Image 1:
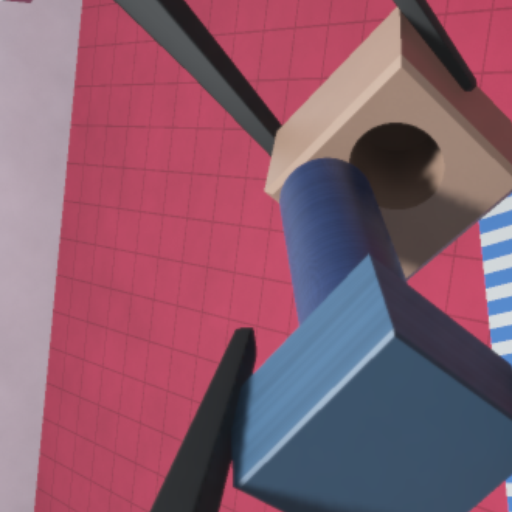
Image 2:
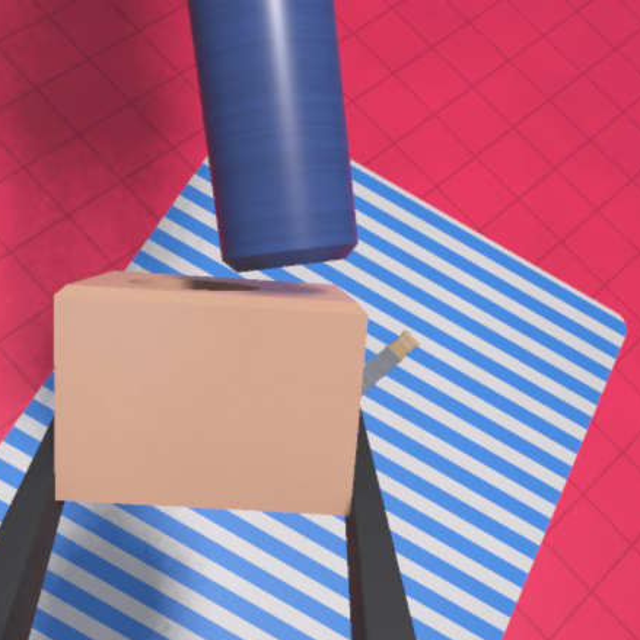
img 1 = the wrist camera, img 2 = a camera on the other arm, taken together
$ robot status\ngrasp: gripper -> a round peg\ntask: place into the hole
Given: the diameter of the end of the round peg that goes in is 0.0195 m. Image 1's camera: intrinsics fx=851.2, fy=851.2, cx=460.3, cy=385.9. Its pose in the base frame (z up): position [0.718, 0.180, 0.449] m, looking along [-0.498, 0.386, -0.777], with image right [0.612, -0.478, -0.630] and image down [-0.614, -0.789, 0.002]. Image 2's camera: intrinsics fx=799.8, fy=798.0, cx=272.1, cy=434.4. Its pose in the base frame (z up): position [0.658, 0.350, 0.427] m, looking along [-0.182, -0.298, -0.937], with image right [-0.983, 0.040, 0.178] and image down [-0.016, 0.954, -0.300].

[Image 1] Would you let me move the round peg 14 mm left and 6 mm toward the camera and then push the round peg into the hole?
Not yet. That move goes the wrong way. Tilt the round peg's back end 9 deg left and 6 deg away from the camera, pivoting on its tip. Shift the round peg 14 mm right and 6 mm toward the camera. Then slide it straight in.
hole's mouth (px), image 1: [396, 167]
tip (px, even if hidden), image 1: [326, 199]
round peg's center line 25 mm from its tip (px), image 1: [340, 253]
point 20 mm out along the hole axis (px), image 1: [397, 217]
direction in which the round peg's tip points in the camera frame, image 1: [-0.23, -0.58, 0.78]
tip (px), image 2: [291, 266]
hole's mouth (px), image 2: [194, 284]
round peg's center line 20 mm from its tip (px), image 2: [274, 119]
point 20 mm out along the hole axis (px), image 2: [200, 145]
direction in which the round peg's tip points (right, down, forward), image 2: [0.12, 0.97, 0.20]
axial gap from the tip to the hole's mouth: 4 mm
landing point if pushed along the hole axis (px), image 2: [289, 294]
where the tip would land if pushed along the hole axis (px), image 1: [327, 189]
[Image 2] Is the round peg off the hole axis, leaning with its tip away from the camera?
no
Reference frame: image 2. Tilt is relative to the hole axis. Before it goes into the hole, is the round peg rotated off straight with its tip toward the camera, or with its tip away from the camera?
It's rotated with its tip toward the camera.
